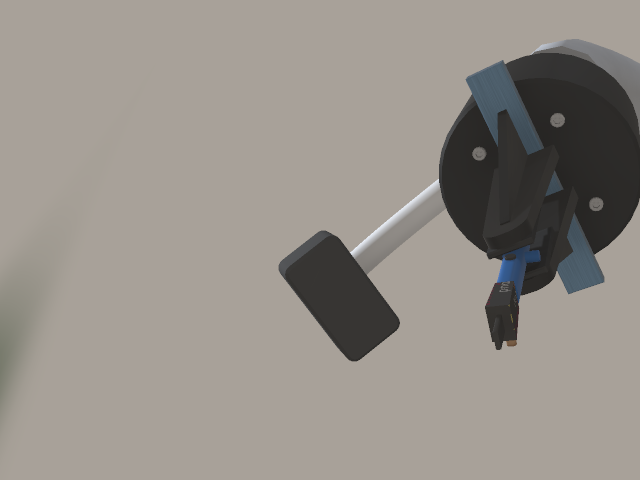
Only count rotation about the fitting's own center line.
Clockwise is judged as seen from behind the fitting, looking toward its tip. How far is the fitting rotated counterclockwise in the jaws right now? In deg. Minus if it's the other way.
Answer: +14
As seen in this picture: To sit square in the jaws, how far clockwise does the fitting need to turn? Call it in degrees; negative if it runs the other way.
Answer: -14
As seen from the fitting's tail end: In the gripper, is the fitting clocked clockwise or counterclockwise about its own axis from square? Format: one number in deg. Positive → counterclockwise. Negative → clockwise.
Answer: +14
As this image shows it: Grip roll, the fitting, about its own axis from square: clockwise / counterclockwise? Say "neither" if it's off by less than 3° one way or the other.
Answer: clockwise
